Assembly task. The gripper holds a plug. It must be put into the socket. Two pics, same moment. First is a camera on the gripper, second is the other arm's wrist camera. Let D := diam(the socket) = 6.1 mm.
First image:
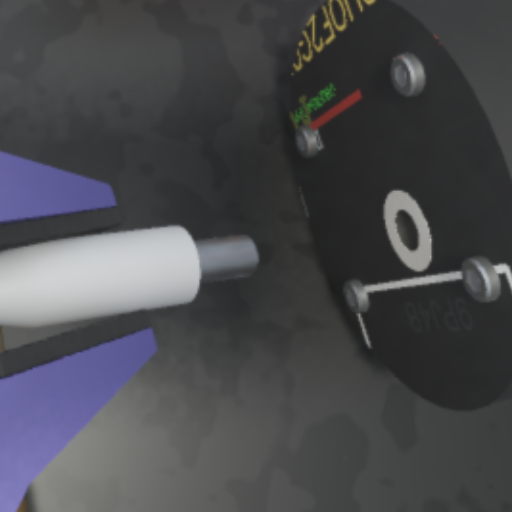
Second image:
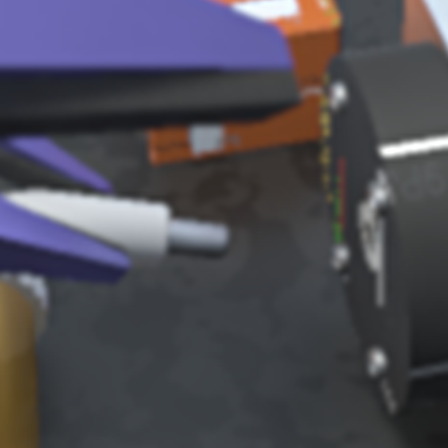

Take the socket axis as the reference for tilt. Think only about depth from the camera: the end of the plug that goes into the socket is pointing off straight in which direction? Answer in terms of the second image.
Away from the camera
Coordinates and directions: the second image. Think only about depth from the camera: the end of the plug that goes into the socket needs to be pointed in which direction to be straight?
Toward the camera
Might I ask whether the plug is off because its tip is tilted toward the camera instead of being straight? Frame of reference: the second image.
No
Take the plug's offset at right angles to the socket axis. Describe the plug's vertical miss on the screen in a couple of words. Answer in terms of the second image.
Too far up
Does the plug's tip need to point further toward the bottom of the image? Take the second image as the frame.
No
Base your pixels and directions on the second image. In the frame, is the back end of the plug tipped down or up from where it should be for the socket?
up
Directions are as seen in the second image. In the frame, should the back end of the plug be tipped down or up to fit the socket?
down
